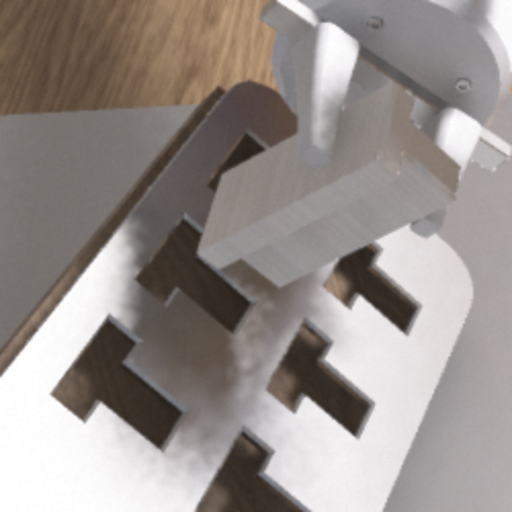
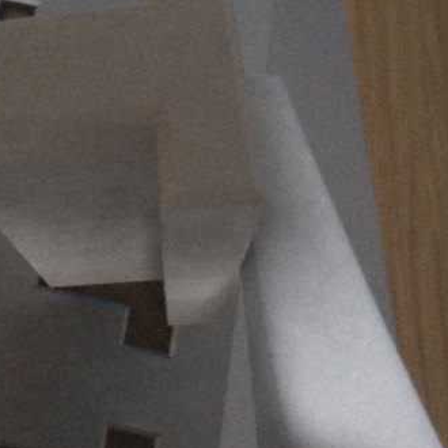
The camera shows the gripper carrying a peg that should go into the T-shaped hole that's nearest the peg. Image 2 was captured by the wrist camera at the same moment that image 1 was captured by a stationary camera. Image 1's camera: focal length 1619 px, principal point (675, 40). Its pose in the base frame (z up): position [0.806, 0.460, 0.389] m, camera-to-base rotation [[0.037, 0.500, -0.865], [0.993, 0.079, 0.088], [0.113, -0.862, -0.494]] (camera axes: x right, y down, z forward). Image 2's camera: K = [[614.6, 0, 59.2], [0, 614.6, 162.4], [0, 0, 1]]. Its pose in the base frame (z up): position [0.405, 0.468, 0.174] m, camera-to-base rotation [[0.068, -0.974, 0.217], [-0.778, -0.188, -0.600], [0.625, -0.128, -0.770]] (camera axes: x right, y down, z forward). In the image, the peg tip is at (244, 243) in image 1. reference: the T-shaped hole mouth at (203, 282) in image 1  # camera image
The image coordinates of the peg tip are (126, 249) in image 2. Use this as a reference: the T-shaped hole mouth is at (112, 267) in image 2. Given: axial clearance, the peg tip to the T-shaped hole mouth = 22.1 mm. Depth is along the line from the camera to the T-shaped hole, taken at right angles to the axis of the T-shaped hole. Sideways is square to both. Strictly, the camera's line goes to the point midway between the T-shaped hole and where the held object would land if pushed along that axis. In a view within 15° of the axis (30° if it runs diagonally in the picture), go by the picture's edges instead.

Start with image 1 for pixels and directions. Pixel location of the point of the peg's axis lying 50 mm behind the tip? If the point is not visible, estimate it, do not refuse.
(370, 179)
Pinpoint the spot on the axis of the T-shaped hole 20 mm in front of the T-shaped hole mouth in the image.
(242, 249)
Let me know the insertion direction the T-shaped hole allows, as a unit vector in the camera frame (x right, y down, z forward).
[-0.71, 0.55, 0.43]
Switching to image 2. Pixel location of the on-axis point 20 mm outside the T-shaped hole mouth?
(120, 250)
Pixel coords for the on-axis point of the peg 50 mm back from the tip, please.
(100, 148)
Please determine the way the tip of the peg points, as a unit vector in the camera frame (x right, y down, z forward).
[0.17, 0.38, 0.91]
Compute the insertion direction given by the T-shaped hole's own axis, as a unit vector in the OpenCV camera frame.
[-0.01, 0.34, 0.94]
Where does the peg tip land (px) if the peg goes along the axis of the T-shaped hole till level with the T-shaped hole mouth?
(116, 268)
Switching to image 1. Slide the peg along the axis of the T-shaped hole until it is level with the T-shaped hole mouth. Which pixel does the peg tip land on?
(201, 279)
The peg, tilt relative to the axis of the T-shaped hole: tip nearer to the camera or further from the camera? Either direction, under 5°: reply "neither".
neither
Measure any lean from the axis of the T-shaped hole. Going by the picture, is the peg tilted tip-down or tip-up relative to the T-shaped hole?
tip-up
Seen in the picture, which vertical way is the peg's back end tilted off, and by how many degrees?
Down, 10°
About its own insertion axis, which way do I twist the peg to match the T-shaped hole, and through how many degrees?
Clockwise, through 15 degrees.
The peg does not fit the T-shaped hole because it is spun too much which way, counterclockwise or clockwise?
counterclockwise
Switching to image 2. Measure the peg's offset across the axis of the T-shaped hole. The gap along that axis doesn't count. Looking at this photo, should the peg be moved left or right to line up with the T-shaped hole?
It should be moved left.
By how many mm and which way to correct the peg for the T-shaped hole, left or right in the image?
1 mm left
